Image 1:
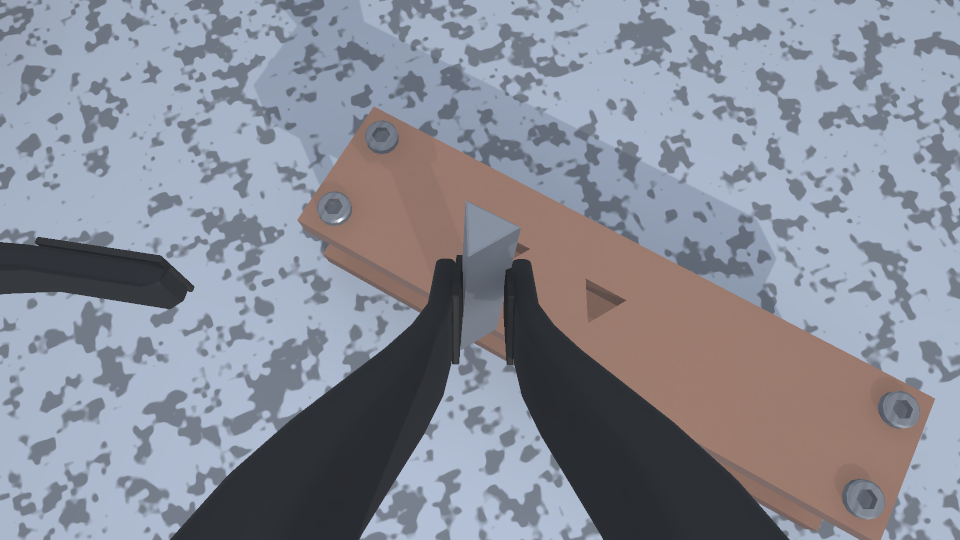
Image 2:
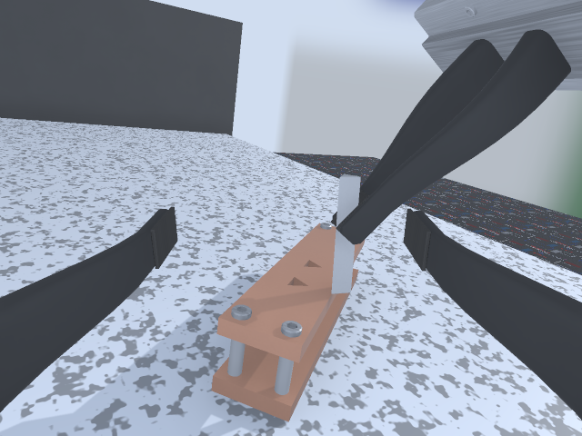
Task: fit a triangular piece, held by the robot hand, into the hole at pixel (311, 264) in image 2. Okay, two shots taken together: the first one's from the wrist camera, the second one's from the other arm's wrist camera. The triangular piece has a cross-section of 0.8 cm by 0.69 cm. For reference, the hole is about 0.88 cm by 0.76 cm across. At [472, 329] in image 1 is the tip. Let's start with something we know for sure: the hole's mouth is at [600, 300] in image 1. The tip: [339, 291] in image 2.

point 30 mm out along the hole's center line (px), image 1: [633, 255]
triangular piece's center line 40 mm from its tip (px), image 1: [482, 246]
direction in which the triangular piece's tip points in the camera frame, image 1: [-0.04, 0.36, 0.93]
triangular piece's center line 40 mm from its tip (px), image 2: [346, 192]
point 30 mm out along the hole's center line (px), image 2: [322, 201]
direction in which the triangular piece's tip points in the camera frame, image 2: [-0.04, 0.96, 0.27]
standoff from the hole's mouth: 0 mm
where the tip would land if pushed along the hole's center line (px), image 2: [339, 291]
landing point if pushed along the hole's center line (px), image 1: [472, 329]
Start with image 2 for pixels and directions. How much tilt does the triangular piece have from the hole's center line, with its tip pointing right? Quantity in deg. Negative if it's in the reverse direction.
6
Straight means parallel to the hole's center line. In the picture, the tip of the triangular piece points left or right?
right
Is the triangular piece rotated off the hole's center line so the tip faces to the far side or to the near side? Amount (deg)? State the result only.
near side, 1°
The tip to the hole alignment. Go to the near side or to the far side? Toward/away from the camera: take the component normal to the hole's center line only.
far side
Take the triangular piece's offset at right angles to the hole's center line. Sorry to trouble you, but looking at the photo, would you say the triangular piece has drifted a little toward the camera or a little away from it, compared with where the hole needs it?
toward
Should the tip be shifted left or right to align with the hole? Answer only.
left
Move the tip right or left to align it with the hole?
left
